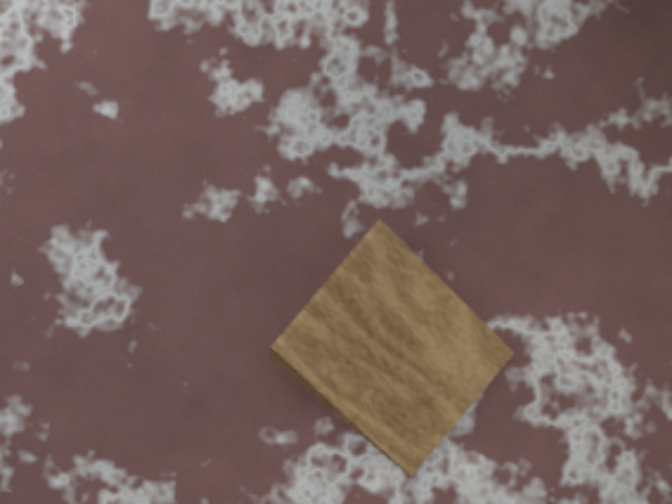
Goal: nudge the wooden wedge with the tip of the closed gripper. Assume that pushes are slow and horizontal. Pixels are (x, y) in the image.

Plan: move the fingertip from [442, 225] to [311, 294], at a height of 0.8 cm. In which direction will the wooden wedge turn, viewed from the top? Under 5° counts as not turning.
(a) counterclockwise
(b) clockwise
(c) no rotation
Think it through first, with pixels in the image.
In the image, it goes mostly left.
The center of mass is at [374, 336].
The push's line passes above the center of mass.
Pushing left, above the center of mass, turns it counterclockwise.
Answer: a
